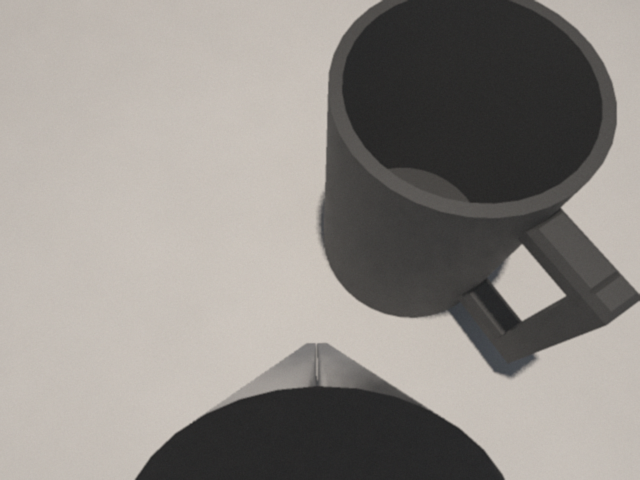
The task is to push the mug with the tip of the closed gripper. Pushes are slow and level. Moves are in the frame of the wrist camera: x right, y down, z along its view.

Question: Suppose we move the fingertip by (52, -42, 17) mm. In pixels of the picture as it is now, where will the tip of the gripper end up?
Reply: (490, 201)

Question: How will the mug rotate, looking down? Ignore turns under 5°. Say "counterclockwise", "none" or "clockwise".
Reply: counterclockwise
